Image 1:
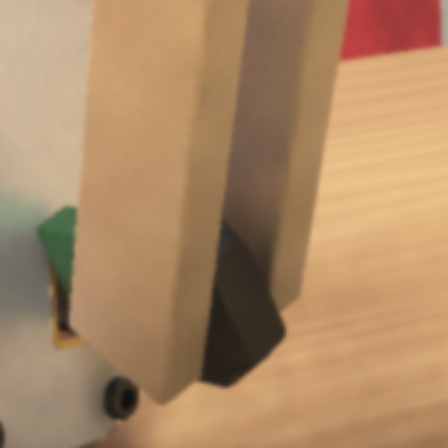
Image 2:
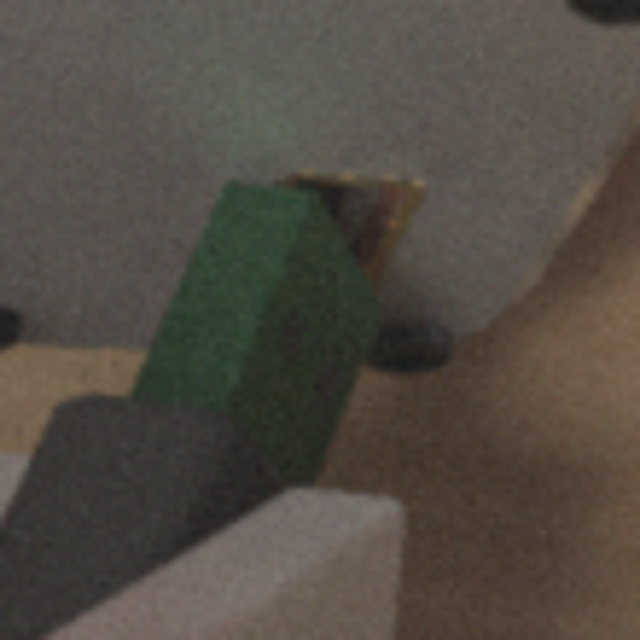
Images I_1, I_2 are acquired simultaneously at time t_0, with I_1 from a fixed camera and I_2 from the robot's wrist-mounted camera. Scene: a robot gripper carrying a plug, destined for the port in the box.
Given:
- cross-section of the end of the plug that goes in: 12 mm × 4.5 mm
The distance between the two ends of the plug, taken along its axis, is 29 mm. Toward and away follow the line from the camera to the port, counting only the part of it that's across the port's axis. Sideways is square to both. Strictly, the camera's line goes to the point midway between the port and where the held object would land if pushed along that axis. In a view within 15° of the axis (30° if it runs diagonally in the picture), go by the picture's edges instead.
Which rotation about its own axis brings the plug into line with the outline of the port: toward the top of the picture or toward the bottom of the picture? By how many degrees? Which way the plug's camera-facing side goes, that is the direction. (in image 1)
up, 27°
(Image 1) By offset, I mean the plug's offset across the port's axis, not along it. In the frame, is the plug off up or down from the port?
up
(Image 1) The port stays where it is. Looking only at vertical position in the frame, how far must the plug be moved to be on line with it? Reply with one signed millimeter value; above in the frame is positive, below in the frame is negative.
-1 mm
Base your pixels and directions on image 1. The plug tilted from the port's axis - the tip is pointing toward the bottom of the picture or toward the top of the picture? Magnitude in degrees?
up, 4°
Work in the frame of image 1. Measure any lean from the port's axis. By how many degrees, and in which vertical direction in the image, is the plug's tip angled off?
4° up
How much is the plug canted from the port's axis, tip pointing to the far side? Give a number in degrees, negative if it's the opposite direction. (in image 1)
15
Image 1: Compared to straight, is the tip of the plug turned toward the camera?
No
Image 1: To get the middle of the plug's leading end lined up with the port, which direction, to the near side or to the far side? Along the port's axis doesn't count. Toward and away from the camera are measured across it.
far side
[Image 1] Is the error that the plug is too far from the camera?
No
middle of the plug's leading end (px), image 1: [74, 264]
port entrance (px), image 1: [71, 277]
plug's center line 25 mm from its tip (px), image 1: [221, 296]
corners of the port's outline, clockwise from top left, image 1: [53, 220], [85, 213], [89, 333], [57, 342]
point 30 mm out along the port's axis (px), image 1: [309, 301]
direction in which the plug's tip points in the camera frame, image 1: [-0.68, -0.07, 0.73]
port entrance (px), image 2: [329, 233]
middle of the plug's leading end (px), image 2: [309, 244]
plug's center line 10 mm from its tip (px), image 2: [226, 439]
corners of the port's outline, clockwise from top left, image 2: [297, 179], [409, 187], [359, 282], [253, 276]
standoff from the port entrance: 1 mm
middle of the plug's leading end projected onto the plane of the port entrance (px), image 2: [311, 219]
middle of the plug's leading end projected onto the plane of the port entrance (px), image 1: [64, 264]
